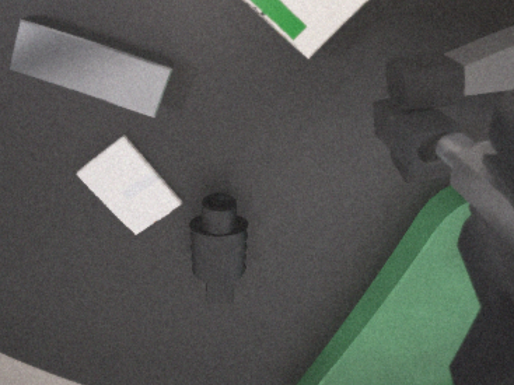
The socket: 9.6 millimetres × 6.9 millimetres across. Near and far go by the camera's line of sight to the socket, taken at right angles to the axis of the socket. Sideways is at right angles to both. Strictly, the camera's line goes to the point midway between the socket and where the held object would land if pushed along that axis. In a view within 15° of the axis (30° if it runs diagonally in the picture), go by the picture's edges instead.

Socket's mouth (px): (436, 149)
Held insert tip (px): (450, 144)
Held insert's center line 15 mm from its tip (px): (489, 176)
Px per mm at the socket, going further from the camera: 3.2
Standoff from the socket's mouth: 1.7 mm
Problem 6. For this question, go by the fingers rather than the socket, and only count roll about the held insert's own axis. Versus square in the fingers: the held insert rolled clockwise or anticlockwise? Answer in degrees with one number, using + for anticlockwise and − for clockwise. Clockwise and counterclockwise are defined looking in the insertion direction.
9
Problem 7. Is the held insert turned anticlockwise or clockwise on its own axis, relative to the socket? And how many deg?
0°
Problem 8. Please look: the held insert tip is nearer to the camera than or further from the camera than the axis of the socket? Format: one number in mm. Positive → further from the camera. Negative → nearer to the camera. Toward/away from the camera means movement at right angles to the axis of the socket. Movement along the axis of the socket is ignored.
0.9
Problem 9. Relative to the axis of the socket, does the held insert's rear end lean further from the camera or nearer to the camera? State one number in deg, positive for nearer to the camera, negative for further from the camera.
0
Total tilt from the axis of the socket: 0°
